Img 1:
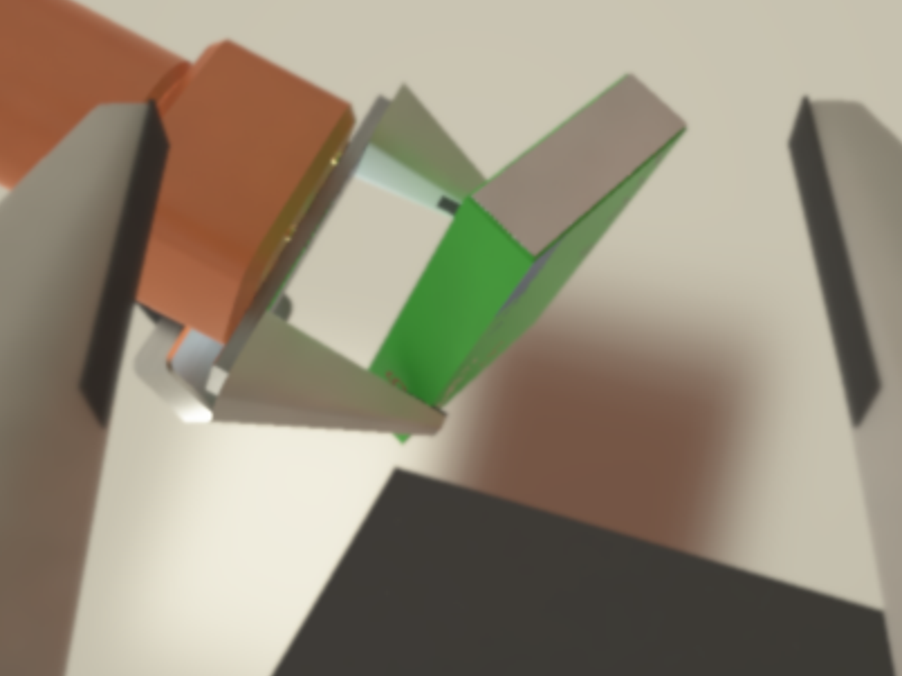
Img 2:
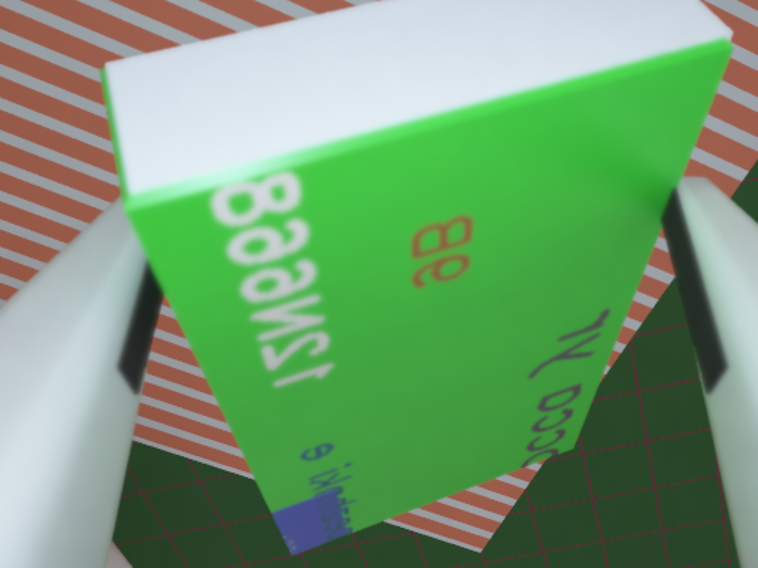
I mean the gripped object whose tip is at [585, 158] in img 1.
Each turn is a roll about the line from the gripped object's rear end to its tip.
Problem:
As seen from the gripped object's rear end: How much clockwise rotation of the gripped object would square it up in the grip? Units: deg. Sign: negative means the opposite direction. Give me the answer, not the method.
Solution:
21

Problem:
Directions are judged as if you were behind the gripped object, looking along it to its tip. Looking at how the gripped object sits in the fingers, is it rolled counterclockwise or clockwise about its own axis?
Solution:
Counterclockwise
